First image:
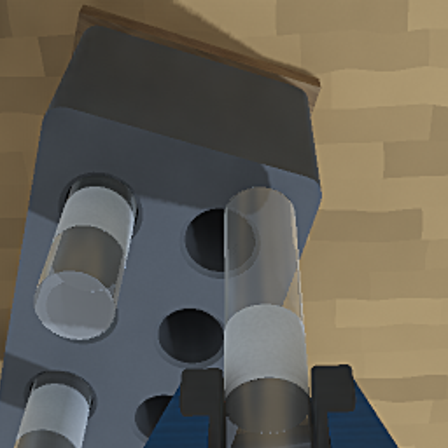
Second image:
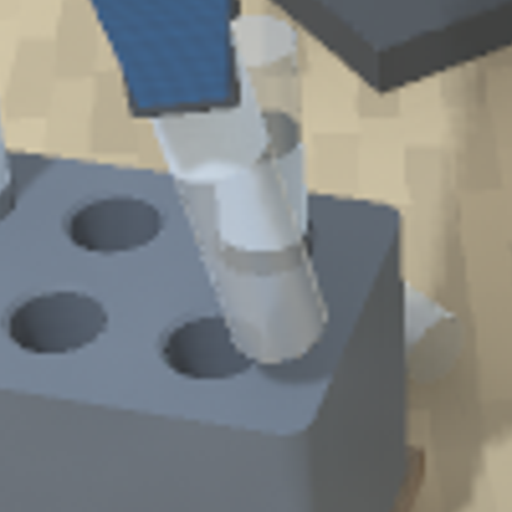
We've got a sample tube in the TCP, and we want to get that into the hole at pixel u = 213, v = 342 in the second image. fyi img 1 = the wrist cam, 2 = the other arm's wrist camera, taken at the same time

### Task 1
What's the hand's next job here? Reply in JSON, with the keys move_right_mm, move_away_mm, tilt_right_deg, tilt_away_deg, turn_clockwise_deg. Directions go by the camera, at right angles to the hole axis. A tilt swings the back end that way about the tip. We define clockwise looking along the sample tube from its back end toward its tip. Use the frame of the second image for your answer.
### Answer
{"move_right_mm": -10.1, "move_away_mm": 9.1, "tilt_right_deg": 12, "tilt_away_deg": 0, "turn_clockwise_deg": 0}

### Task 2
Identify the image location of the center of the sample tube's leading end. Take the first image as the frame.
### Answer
(259, 213)

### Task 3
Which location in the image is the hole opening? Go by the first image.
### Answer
(219, 243)

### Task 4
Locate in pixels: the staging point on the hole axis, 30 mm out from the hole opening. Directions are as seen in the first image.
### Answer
(216, 319)

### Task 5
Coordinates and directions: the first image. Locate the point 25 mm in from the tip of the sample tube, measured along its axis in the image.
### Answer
(263, 299)

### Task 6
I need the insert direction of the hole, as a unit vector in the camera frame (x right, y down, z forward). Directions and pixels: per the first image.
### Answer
[-0.04, -0.62, 0.78]

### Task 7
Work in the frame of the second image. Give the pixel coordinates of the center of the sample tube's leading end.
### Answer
(282, 333)

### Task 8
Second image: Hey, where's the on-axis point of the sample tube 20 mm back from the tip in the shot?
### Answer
(244, 227)

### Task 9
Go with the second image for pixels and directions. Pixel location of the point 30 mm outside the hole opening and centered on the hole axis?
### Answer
(197, 178)

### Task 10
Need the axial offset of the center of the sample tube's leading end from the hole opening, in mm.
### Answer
8

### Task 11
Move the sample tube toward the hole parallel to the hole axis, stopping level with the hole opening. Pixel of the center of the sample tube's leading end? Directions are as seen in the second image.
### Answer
(285, 375)

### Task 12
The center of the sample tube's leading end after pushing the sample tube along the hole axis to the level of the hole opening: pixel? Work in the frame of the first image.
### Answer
(259, 195)

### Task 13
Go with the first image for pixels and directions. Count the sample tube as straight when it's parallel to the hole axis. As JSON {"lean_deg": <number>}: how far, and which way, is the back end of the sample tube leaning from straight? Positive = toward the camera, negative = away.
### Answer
{"lean_deg": -12}
